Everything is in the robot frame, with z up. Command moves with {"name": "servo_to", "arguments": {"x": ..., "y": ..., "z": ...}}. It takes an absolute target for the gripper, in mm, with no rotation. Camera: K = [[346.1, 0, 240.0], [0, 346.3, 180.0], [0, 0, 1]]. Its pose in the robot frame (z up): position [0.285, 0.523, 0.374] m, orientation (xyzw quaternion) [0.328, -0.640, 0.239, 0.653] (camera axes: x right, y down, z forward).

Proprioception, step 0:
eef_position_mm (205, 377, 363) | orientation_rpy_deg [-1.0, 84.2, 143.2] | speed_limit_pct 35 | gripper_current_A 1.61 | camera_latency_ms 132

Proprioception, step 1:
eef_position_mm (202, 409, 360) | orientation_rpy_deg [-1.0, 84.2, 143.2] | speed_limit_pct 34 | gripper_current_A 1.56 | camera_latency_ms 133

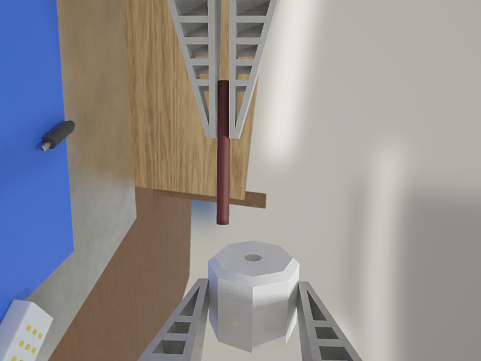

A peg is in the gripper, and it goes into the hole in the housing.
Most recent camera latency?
133 ms
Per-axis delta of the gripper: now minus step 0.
(-3, 32, -3)
